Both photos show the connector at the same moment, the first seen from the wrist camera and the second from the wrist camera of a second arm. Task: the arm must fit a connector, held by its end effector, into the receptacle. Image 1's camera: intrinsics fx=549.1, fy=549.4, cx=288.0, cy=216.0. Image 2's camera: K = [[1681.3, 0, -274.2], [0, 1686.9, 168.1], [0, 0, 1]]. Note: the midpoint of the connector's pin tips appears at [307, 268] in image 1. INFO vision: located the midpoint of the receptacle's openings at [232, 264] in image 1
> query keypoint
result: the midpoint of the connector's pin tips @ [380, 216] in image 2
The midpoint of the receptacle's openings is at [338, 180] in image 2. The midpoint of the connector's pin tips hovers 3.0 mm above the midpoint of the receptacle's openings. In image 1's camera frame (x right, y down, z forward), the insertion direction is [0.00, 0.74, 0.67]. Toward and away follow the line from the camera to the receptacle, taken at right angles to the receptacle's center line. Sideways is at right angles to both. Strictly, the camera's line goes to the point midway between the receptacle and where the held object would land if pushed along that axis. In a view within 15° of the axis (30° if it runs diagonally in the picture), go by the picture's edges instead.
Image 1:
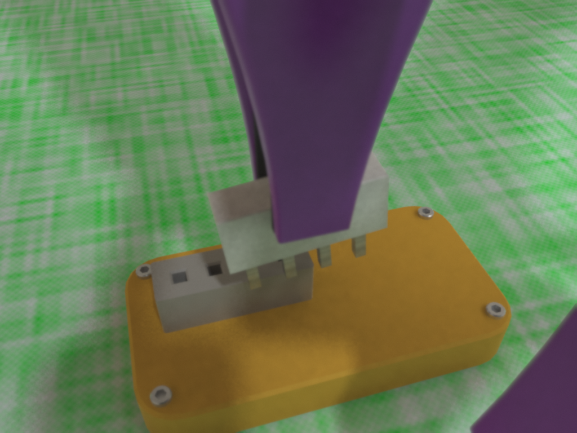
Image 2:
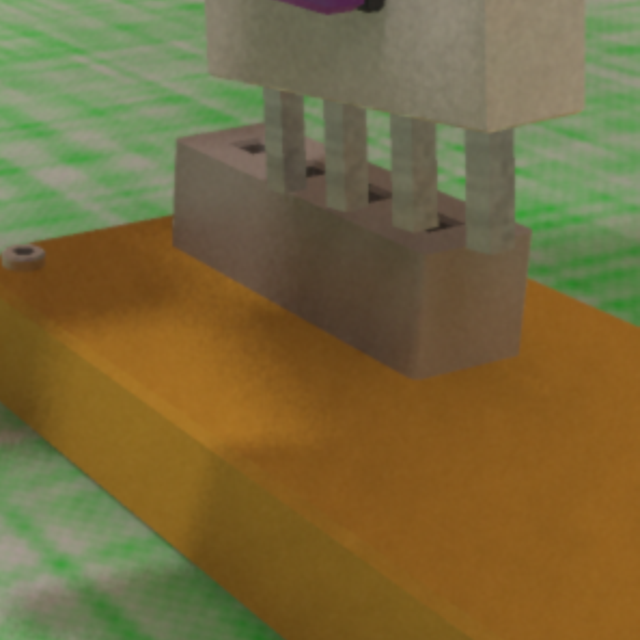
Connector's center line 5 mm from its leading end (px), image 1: [305, 253]
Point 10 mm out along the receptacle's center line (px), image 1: [228, 233]
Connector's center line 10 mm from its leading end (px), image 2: [377, 98]
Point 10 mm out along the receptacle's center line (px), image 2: [344, 76]
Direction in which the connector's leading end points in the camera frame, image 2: [0.11, 0.97, 0.23]
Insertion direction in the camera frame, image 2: [0.05, 0.95, 0.32]
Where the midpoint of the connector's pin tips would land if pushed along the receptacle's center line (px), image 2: [378, 250]
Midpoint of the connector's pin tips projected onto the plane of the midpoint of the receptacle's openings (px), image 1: [307, 277]
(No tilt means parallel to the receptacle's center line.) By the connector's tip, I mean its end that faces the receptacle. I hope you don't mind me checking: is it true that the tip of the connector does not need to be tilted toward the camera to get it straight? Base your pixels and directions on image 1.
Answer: No
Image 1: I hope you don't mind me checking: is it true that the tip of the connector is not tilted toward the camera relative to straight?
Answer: Yes
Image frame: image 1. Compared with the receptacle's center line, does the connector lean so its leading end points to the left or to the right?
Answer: Right
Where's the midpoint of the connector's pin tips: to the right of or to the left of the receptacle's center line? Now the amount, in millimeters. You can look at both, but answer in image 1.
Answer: 17 mm right
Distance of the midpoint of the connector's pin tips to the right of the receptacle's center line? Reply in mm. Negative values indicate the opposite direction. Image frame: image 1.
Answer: 17
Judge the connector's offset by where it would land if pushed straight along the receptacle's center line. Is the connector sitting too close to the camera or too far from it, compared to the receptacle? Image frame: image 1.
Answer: Too close
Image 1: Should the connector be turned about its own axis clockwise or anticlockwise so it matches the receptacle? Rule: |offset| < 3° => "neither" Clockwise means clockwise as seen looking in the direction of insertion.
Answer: neither
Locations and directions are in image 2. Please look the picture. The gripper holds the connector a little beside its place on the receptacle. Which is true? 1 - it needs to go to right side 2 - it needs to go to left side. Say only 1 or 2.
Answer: 2
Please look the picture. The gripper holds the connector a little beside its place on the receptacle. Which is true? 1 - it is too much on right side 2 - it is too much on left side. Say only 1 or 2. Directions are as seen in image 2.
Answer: 1
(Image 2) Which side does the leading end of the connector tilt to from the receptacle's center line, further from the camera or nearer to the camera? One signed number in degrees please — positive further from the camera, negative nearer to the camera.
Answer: -3.9
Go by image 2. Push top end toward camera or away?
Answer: toward
